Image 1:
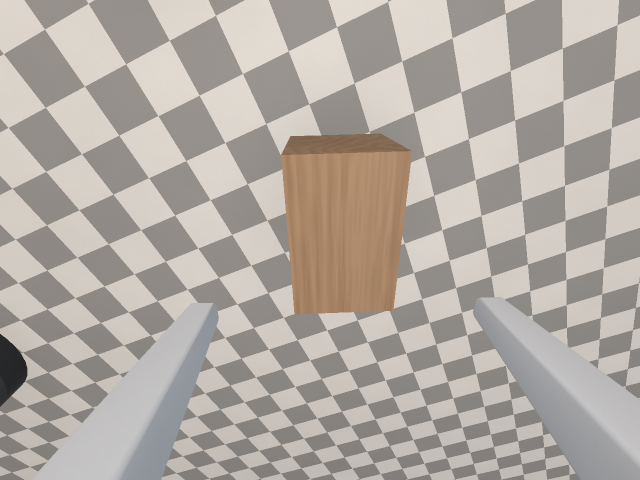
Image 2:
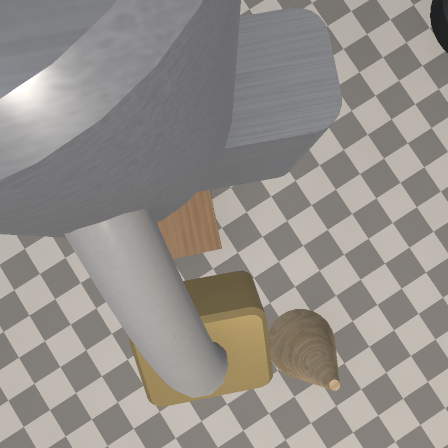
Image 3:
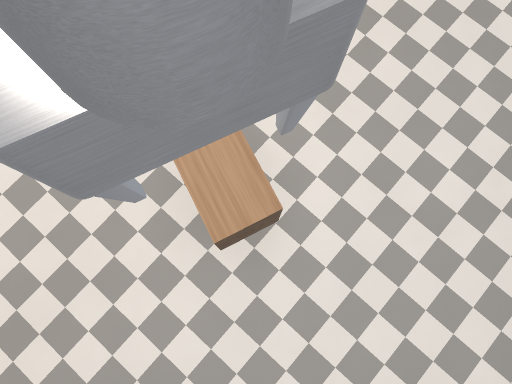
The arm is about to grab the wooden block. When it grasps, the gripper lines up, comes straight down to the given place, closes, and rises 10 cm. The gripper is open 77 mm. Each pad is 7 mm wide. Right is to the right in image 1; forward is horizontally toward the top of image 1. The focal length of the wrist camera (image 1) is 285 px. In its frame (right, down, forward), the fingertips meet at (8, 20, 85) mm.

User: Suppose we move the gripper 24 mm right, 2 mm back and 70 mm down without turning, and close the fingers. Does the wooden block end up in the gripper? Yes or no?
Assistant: No

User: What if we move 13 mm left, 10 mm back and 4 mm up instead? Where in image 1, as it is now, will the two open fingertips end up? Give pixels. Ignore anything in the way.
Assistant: (174, 347) and (432, 342)

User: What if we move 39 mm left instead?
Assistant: (82, 313) and (345, 307)

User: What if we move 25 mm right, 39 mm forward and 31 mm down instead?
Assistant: (300, 154) and (527, 152)

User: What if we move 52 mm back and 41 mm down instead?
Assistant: (257, 335) and (408, 332)
